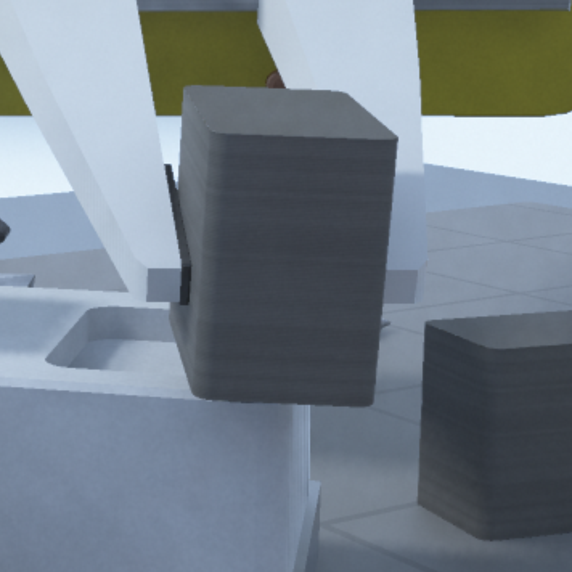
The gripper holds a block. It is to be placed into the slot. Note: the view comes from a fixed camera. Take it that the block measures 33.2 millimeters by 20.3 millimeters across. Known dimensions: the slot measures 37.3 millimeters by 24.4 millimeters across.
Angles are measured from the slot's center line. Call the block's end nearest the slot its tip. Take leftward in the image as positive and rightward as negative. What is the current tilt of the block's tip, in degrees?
2.6°
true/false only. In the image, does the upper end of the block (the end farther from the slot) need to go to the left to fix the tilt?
true
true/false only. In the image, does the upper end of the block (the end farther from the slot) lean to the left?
false
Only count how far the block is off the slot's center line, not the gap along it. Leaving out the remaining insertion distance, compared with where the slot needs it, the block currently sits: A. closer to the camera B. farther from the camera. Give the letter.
A
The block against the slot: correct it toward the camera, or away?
away
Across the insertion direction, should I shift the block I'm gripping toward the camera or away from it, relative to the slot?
I should shift it away from the camera.
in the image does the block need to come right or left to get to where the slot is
left
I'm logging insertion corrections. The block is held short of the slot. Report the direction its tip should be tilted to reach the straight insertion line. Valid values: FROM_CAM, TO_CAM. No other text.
TO_CAM
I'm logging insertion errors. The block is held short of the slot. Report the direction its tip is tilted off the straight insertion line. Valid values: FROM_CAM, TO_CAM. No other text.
FROM_CAM
